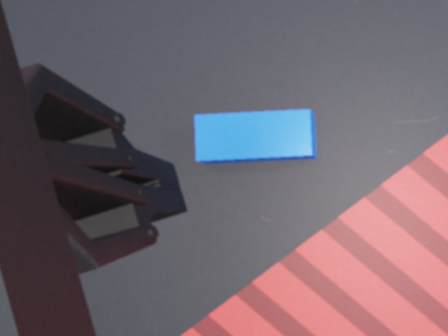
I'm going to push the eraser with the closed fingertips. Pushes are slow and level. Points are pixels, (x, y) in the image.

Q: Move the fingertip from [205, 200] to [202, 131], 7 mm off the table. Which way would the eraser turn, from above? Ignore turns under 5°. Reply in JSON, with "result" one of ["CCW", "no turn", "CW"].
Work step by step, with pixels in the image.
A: In the image, it goes mostly up.
The center of mass is at [257, 137].
The push's line passes left of the center of mass.
Pushing up, left of the center of mass, turns it clockwise.
Answer: {"result": "CW"}
